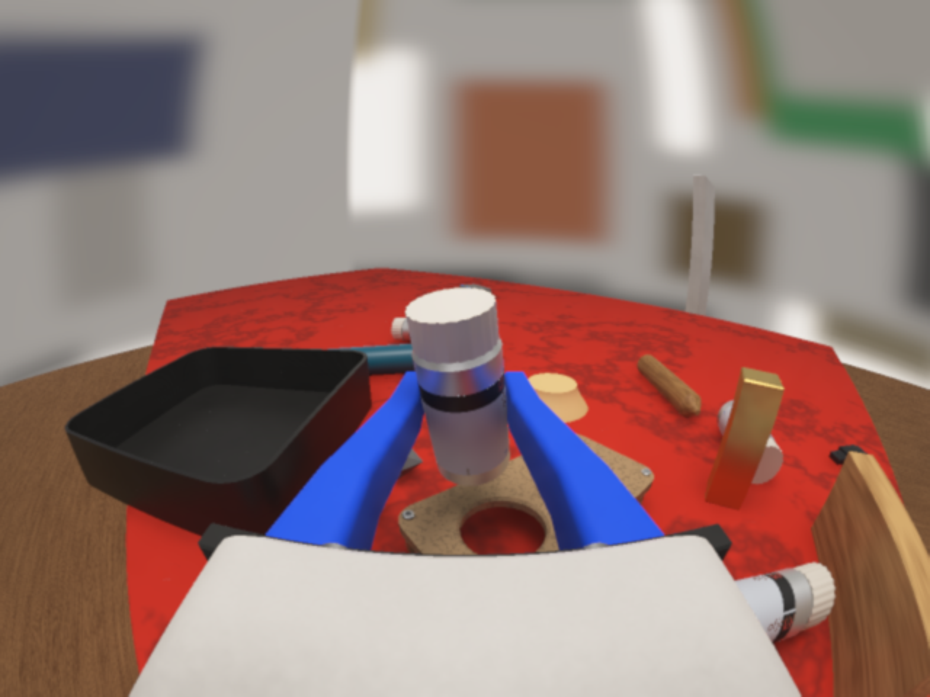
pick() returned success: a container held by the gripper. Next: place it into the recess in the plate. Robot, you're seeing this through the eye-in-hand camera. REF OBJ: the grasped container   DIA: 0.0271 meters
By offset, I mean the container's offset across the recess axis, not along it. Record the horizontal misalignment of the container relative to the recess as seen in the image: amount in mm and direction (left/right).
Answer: 12 mm left
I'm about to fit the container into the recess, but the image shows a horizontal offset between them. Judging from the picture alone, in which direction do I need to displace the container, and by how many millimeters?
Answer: Right, 12 mm.
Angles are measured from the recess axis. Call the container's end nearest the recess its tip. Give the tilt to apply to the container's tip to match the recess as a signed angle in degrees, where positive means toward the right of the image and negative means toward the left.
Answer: -5.9°
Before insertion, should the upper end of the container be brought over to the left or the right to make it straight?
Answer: right
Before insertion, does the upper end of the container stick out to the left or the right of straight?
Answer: left
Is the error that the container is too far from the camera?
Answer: Yes
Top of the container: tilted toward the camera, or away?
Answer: Toward
